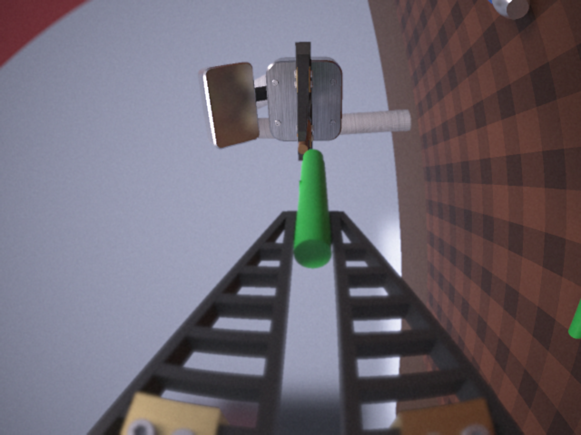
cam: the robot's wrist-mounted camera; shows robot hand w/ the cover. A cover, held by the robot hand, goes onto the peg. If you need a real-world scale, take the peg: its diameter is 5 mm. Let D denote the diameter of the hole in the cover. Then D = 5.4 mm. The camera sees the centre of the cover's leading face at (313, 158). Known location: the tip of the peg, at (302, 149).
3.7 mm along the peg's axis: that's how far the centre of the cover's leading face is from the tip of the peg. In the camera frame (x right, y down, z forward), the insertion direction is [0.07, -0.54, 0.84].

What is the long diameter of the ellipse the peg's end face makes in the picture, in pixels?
10 px

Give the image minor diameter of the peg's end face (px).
9 px

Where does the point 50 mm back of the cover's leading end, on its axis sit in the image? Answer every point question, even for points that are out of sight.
(313, 212)

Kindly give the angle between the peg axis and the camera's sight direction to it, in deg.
19 degrees

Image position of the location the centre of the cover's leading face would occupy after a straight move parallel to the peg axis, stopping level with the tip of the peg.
(313, 155)

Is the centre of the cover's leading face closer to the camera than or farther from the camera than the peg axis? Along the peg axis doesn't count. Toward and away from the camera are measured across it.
Farther

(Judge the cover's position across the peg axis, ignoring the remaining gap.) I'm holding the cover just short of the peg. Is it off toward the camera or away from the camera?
It's off away from the camera.

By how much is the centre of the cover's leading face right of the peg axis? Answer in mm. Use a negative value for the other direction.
5

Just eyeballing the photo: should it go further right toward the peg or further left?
It should go further left.

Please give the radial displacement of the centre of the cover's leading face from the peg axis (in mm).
6 mm
